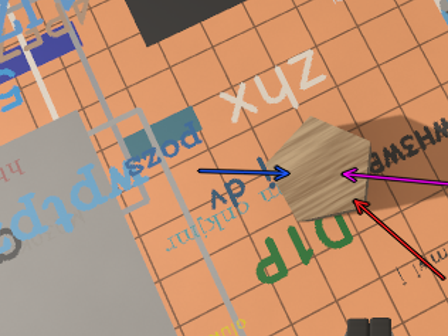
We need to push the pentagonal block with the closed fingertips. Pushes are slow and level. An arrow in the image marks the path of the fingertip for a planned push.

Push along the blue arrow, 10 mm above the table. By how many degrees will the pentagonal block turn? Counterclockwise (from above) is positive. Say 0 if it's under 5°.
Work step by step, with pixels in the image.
The push goes from (199, 170) to (287, 173).
In the image, it goes mostly right.
The center of mass is at (325, 173).
The push's line passes through the center of mass.
Pushing right, through the center of mass, slides it with almost no turn.
Answer: 0
